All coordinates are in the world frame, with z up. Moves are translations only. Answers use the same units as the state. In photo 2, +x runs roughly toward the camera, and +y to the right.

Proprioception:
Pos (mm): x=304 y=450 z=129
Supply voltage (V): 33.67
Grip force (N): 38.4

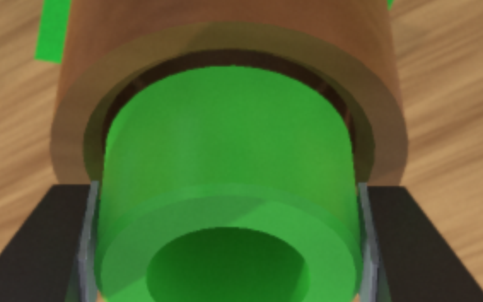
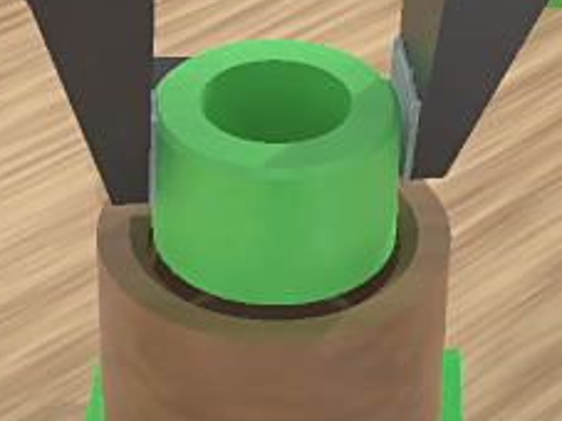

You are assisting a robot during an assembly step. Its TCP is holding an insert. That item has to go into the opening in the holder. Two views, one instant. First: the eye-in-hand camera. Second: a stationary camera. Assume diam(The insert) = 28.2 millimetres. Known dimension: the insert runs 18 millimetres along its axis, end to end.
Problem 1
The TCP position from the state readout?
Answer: x=304 y=450 z=129
